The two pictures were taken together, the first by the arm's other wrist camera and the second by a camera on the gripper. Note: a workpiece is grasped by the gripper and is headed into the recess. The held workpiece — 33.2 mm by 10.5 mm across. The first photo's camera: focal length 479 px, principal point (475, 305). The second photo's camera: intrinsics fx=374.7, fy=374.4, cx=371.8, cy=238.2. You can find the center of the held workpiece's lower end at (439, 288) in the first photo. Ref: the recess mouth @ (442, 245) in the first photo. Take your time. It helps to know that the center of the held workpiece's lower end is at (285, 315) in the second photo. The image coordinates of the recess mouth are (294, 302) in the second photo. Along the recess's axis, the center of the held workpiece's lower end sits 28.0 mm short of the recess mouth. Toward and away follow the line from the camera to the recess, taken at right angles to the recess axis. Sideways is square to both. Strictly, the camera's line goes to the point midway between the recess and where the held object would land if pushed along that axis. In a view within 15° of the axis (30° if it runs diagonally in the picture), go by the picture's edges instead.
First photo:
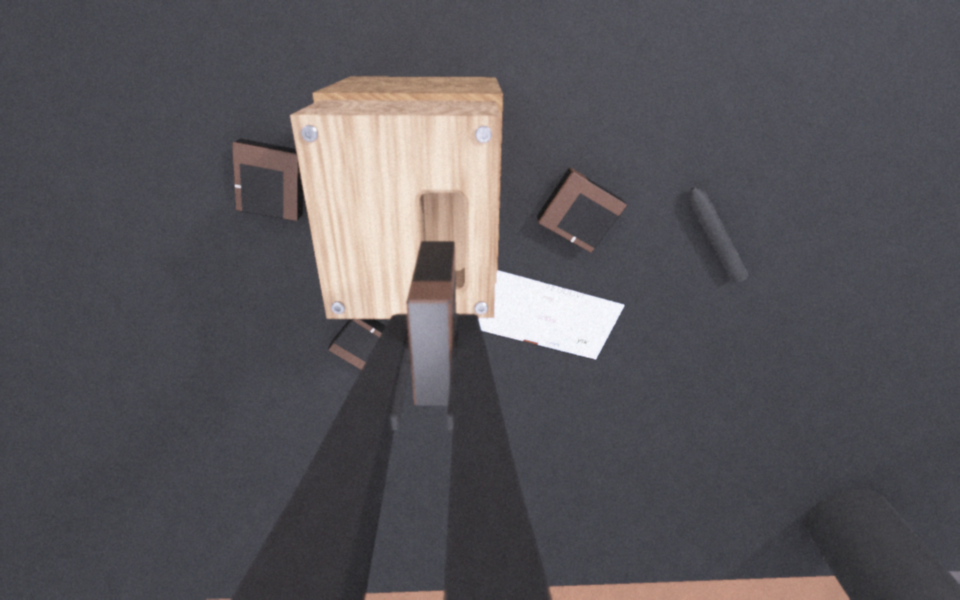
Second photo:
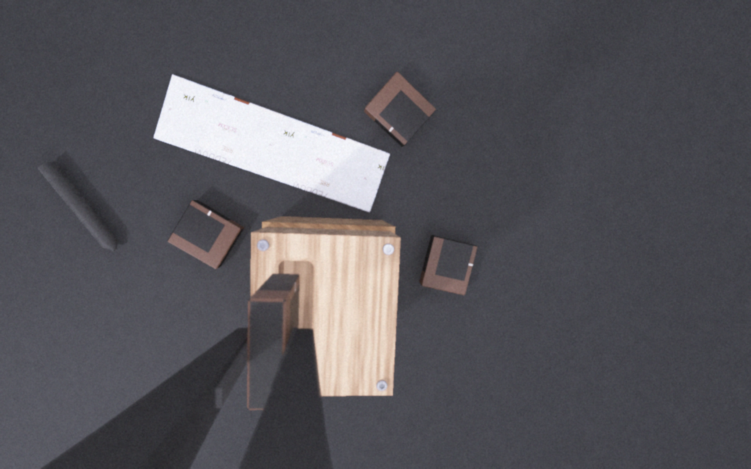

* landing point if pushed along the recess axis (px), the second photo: (294, 296)
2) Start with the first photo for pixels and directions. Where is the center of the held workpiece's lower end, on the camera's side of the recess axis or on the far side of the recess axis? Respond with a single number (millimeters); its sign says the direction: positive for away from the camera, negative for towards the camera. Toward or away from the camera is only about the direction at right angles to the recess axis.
3
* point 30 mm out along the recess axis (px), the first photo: (437, 283)
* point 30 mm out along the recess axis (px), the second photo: (285, 324)
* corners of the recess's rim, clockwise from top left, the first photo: (417, 193), (464, 194), (464, 291), (423, 291)
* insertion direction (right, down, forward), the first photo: [-0.01, -0.51, 0.86]
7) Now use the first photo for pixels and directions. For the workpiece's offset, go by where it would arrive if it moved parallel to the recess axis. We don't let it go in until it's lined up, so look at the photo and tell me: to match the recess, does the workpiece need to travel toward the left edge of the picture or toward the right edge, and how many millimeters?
Toward the left edge, 1 mm
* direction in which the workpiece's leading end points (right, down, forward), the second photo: [-0.08, -0.10, 0.99]
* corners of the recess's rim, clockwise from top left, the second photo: (277, 260), (313, 261), (311, 343), (276, 343)
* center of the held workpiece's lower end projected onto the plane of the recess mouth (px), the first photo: (444, 252)
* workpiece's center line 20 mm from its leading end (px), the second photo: (276, 334)
